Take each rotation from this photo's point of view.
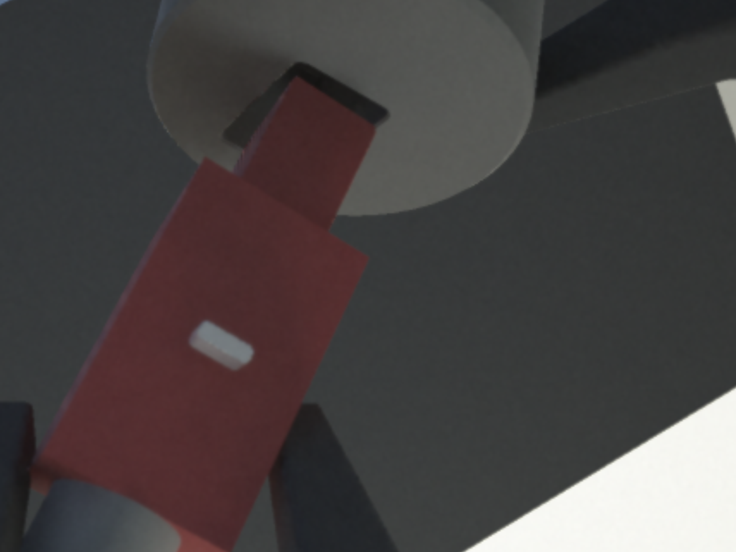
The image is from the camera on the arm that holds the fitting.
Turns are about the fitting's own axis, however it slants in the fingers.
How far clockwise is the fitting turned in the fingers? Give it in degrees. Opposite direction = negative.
15.0

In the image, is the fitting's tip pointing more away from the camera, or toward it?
Away

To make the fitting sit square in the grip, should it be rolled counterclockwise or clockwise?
Counterclockwise
